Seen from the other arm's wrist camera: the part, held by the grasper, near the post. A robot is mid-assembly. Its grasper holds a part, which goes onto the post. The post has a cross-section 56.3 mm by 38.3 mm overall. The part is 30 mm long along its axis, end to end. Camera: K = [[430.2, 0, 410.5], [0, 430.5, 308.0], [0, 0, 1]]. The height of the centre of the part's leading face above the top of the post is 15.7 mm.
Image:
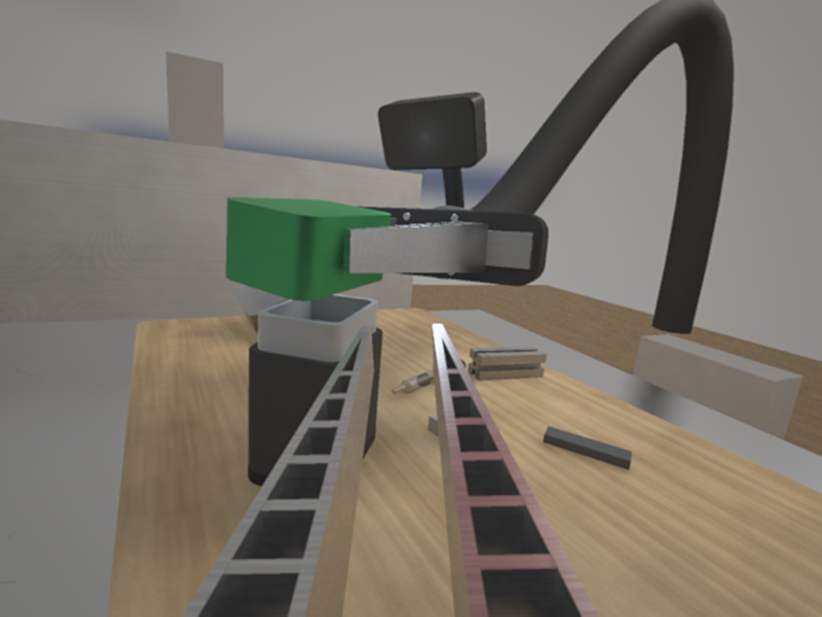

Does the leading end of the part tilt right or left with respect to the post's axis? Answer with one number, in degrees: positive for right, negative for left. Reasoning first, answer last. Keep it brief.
Leading end at (310, 277)
20 mm back along its center line: (314, 230)
If it were straight, that would be at (312, 229)
The difference has a component of 2.1 px right
At about 2.51 px/mm, that's 2.1 / 2.51 = 0.8 mm
Its back end leans asin(0.8 / 20) = 2° that way, so its leading end points left
Answer: -2
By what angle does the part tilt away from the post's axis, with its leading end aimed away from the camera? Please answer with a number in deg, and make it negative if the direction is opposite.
5
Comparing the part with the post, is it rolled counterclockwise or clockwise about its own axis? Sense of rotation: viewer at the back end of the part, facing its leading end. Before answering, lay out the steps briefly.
Across its leading end, its midline runs from (273, 266) to (351, 289)
Matched to the post, that would run from (266, 268) to (357, 287)
So it's rolled about 14° clockwise
Answer: clockwise
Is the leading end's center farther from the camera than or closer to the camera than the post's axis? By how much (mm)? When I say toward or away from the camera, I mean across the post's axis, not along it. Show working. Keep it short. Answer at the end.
Leading end at (310, 277), post at (324, 306)
Gap along the axis ≈ 15.7 mm
Pushed straight on, it lands at (309, 313)
Its miss has a component of 8.2 px closer to the camera
Scale that way ≈ 0.55 px/mm
Offset = 8.2 / 0.55 = 14.9 mm
Answer: 14.9 mm closer
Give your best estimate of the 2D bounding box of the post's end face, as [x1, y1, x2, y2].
[252, 290, 380, 326]
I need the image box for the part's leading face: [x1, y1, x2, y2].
[216, 259, 388, 304]
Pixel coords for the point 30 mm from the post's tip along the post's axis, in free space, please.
(326, 241)
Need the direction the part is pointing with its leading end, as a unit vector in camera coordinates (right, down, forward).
[-0.15, 0.94, 0.30]
